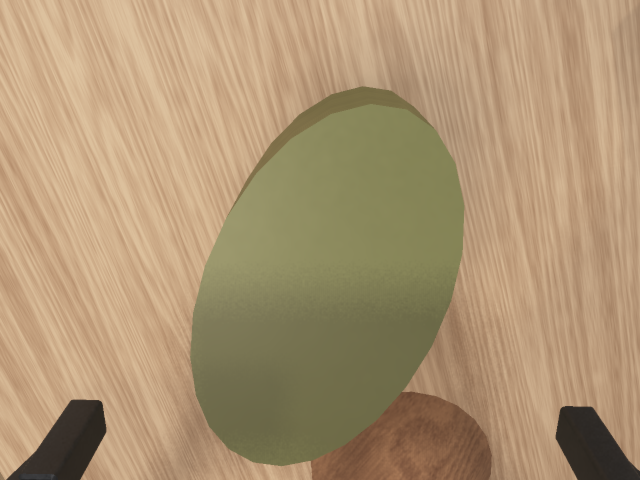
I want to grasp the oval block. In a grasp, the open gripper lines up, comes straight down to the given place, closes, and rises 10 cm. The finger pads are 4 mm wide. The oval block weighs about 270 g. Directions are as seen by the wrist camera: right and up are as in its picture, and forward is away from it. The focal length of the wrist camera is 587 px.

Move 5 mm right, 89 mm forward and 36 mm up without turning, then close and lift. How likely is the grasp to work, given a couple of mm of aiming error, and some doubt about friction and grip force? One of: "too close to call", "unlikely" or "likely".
too close to call
